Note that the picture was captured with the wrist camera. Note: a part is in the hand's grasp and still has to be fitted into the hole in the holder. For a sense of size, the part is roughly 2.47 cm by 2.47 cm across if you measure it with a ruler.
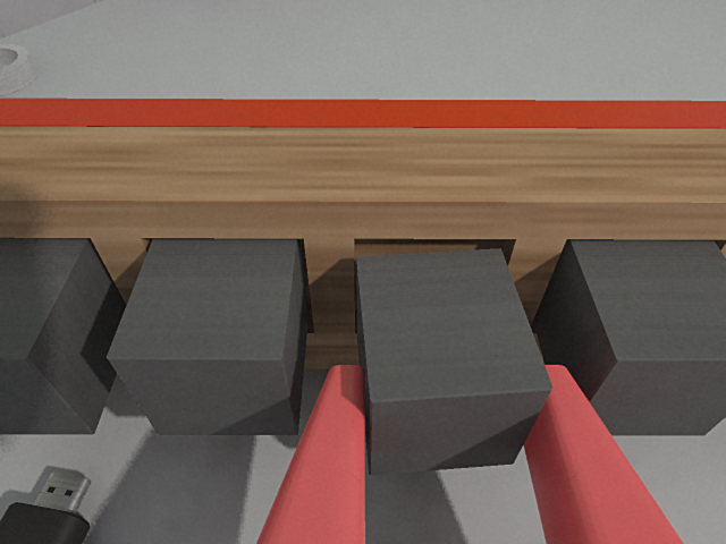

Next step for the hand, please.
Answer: Swing the part's tail end 5° left, pivoting on its leading end. Move the part 1.0 mm right. Then push it straight in.
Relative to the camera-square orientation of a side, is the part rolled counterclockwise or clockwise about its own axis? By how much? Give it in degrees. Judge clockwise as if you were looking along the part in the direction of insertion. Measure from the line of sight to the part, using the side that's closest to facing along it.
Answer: 12° clockwise
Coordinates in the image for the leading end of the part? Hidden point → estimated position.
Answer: (422, 298)
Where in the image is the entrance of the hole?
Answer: (427, 291)
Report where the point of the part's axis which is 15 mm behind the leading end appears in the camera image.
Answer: (436, 366)
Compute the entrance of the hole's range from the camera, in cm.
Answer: 9.8 cm
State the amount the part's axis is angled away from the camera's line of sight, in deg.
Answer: 51
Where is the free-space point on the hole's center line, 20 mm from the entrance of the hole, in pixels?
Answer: (437, 385)
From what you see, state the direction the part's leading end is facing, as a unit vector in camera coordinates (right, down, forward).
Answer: [-0.08, -0.73, 0.68]
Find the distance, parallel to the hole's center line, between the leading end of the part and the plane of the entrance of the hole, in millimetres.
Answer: 1.3 mm
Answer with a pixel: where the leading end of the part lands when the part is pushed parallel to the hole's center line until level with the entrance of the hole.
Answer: (422, 293)
